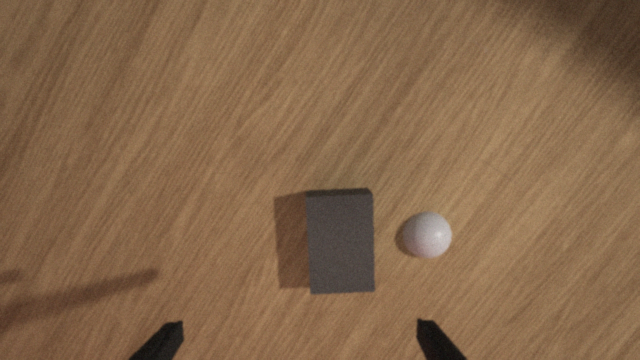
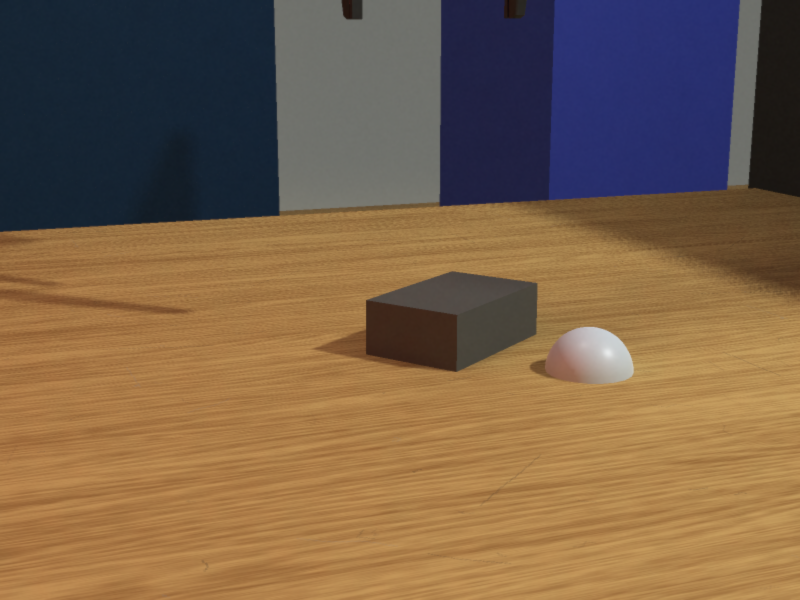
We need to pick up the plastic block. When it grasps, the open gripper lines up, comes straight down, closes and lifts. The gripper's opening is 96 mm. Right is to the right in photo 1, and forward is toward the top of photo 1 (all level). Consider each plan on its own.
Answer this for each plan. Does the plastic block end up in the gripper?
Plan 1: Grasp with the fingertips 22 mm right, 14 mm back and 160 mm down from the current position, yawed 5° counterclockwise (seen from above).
Yes
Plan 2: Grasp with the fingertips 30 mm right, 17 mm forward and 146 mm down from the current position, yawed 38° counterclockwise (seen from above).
No
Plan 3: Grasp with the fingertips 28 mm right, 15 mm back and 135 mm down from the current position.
No
